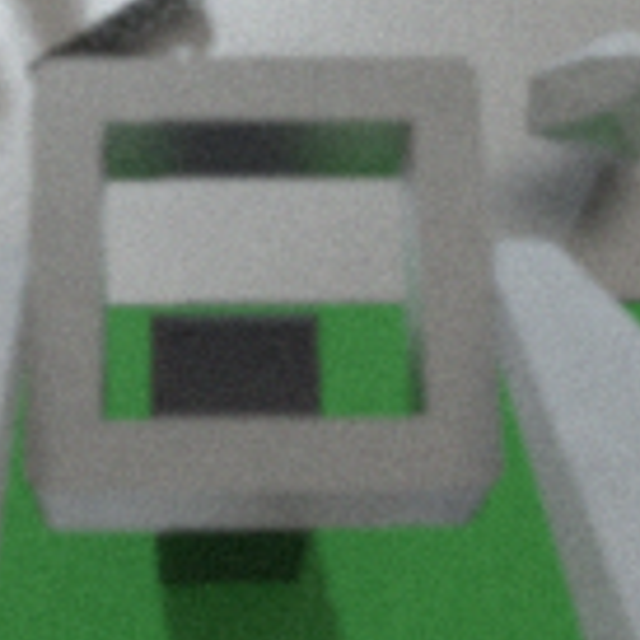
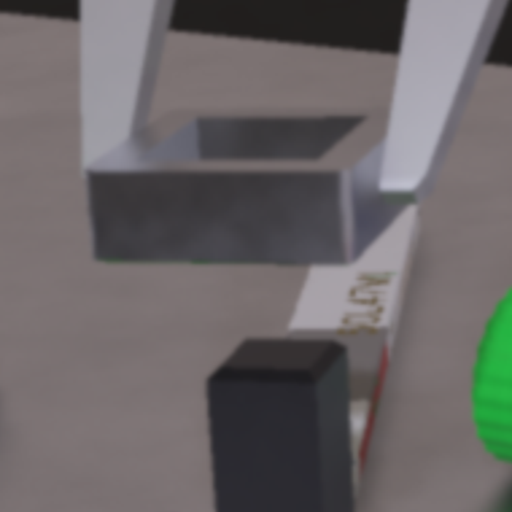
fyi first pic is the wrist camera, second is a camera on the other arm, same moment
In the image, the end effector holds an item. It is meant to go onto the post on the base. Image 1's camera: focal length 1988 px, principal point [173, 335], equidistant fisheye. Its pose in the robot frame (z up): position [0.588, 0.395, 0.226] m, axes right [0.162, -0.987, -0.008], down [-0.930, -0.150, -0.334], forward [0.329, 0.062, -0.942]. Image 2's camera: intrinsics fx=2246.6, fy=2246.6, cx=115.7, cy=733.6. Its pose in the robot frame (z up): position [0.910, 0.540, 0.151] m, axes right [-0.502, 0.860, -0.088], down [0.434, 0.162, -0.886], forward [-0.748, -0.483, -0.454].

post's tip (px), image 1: [236, 389]
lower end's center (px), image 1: [256, 317]
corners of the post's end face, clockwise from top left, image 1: [165, 323], [305, 322], [308, 456], [166, 457]
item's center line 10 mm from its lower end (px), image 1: [260, 274]
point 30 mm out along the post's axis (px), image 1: [244, 268]
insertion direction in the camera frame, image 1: [0.01, 0.33, 0.94]
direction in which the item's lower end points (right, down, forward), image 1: [0.01, 0.33, 0.94]
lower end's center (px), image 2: [259, 227]
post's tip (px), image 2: [276, 353]
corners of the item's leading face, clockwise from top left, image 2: [87, 262], [178, 193], [421, 194], [353, 266]
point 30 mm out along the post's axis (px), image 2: [264, 134]
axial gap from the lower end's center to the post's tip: 17.7 mm
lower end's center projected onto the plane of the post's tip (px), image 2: [267, 354]
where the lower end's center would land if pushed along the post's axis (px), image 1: [250, 384]
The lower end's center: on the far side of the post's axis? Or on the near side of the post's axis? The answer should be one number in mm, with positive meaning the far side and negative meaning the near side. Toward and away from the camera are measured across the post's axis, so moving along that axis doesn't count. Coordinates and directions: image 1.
0.6
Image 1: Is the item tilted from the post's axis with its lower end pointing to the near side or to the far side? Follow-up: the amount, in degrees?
far side, 0.4°
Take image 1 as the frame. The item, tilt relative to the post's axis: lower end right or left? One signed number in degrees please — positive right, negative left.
0.0
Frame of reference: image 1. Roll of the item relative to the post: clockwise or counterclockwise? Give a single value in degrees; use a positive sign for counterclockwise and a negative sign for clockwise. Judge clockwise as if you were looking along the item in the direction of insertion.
0.0
